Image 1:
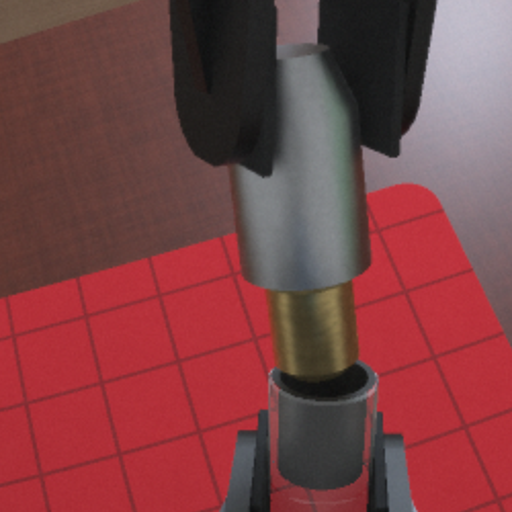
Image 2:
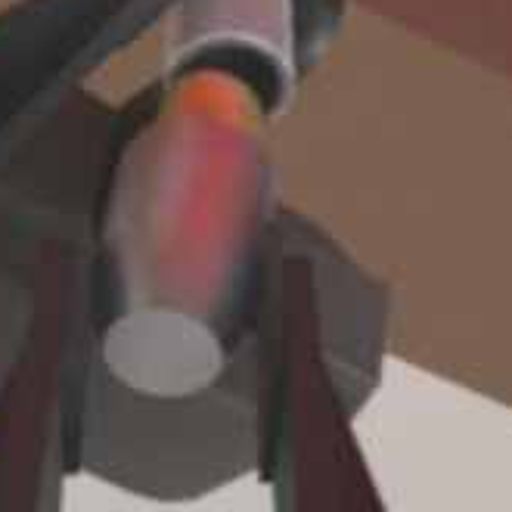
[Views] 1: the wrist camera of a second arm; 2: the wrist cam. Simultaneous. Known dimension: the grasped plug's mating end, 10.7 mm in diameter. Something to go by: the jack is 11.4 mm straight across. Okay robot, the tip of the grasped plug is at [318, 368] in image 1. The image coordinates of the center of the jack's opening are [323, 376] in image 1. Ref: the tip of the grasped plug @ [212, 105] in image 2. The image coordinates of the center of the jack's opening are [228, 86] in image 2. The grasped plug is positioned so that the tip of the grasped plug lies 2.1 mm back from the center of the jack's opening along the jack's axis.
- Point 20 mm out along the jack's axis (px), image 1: [330, 230]
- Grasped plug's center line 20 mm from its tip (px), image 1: [301, 218]
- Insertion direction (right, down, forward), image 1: [-0.05, 0.98, 0.19]
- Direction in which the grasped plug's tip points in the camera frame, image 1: [0.09, 0.98, 0.17]
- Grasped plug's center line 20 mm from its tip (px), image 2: [190, 216]
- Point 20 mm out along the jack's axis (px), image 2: [227, 210]
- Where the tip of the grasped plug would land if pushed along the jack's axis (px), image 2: [212, 93]
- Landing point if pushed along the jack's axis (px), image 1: [317, 382]
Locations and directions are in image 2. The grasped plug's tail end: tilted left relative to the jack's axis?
Yes
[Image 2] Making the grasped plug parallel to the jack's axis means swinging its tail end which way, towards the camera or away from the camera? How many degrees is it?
6 degrees away
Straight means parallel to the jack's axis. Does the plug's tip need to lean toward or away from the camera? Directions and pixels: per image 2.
It needs to lean toward the camera.
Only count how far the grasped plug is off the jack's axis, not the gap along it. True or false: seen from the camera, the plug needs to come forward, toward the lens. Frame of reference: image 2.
True
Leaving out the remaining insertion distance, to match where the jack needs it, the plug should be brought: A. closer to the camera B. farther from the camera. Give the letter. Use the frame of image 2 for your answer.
A
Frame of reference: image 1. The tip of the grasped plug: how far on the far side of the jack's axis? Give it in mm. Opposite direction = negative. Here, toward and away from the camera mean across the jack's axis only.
-1.9
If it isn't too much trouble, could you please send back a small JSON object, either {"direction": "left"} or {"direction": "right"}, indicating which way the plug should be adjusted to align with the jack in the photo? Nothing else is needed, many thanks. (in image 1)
{"direction": "right"}
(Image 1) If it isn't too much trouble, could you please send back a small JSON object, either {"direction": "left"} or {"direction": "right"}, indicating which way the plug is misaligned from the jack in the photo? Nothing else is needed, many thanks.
{"direction": "left"}
